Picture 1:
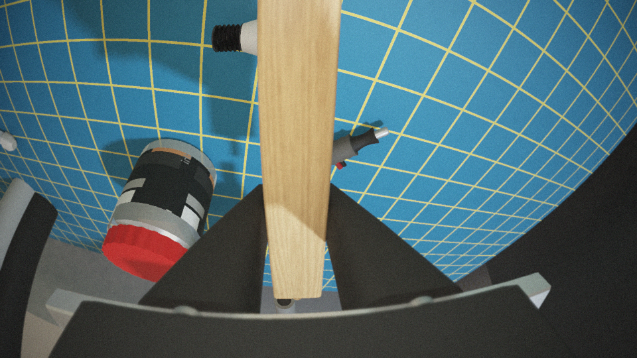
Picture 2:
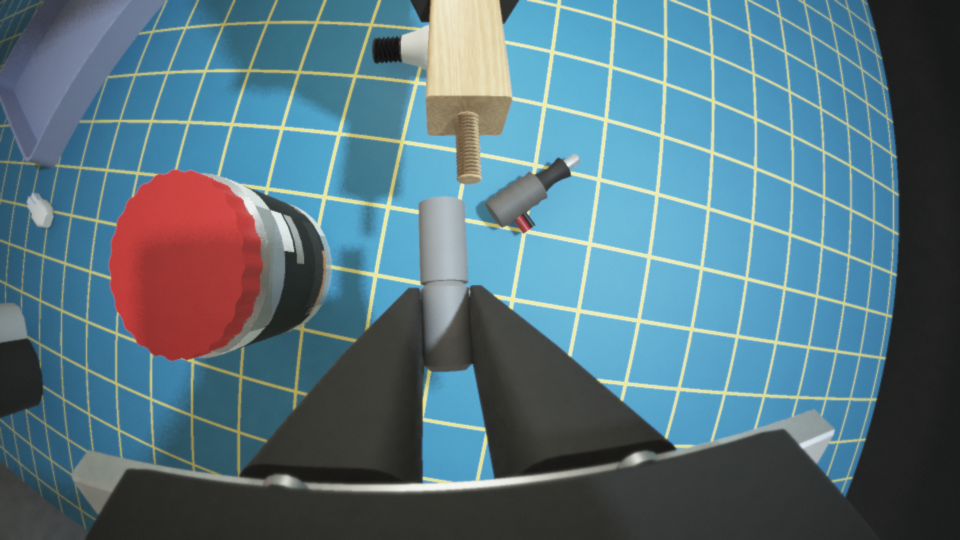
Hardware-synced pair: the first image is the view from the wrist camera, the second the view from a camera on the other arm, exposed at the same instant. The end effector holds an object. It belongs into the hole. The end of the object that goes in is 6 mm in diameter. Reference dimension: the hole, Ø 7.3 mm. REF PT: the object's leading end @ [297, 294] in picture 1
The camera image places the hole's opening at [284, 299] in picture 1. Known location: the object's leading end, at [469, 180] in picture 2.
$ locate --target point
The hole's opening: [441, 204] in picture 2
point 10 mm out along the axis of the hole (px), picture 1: [283, 291]
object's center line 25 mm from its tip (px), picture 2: [465, 91]
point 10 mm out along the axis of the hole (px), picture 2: [440, 164]
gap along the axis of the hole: 6 mm
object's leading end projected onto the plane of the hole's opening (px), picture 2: [470, 203]
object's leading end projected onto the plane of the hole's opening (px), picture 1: [297, 299]

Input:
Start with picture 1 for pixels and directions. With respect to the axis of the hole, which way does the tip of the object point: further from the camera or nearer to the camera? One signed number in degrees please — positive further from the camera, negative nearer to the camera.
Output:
0

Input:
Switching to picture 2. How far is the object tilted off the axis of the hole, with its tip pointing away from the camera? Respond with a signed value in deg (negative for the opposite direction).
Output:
0

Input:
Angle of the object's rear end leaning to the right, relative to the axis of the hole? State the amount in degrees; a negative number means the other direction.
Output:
1

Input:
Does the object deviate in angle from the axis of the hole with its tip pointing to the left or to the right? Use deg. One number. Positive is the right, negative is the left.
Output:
-1
